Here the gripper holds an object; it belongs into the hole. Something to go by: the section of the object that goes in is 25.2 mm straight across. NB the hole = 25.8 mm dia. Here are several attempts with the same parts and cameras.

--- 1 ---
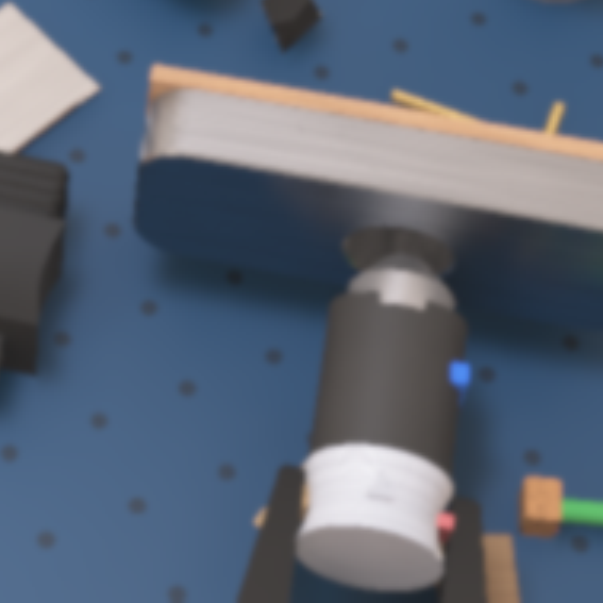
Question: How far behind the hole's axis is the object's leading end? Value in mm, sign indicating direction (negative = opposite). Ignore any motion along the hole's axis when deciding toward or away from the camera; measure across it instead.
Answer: 1

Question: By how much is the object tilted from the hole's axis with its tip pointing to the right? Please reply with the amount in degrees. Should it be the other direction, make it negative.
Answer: 0

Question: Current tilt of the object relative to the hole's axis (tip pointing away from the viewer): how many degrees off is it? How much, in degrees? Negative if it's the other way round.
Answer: 0
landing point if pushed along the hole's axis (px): (405, 258)

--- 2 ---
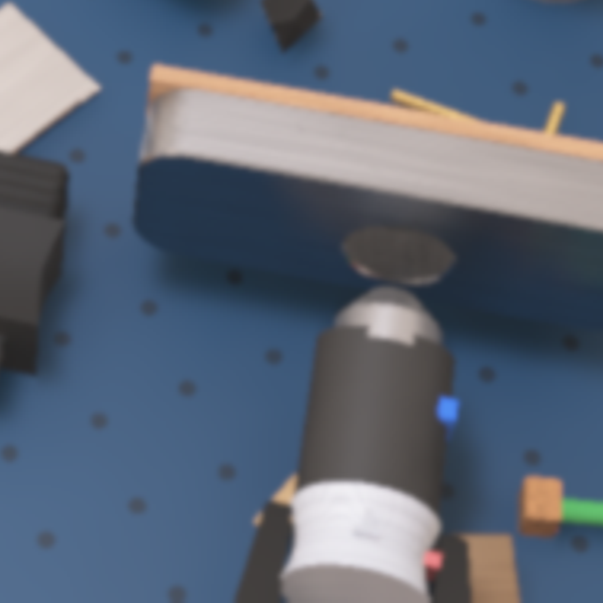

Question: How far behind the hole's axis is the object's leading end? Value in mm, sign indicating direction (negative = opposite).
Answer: 0

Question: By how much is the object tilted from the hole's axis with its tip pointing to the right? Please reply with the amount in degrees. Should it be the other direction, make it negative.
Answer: 0

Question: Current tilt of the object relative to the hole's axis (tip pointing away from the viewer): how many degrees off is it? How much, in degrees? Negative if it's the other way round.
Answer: 0
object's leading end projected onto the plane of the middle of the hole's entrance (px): (398, 255)

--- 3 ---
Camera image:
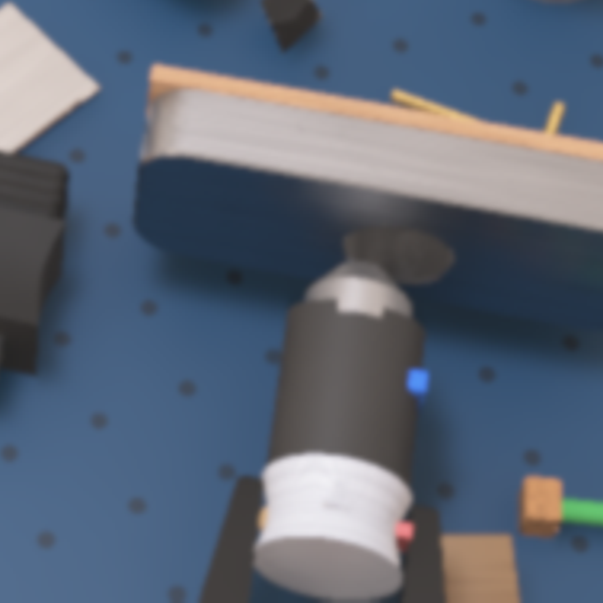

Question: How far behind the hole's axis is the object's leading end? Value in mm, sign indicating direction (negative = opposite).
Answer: -2

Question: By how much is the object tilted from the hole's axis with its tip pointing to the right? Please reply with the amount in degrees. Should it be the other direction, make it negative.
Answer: -1

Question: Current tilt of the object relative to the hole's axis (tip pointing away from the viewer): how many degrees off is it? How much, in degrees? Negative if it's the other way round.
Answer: 0
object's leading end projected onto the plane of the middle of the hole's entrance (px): (365, 246)
